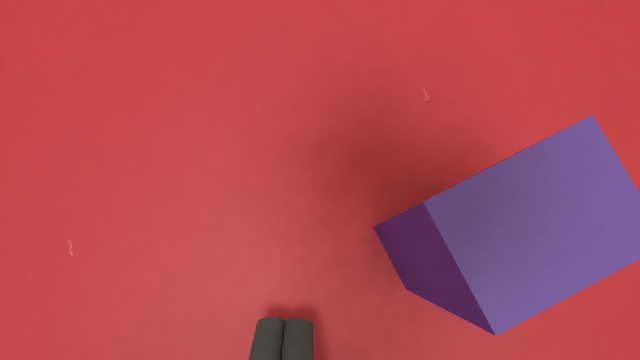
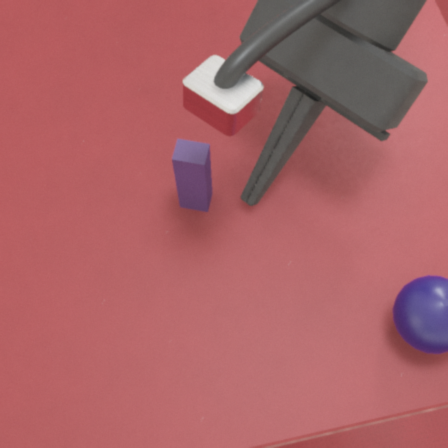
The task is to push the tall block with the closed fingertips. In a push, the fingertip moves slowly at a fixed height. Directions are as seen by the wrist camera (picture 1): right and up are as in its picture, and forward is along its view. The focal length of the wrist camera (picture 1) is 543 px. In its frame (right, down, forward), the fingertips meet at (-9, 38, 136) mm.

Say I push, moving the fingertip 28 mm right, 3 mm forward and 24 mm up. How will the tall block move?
It slides, and turns clockwise by about 20° (seen from above).
